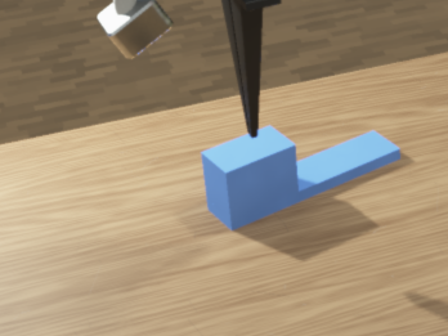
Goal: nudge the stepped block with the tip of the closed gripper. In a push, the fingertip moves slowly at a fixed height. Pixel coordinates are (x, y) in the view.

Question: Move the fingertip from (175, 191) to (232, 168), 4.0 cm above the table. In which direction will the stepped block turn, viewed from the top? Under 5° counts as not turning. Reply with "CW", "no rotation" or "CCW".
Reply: no rotation
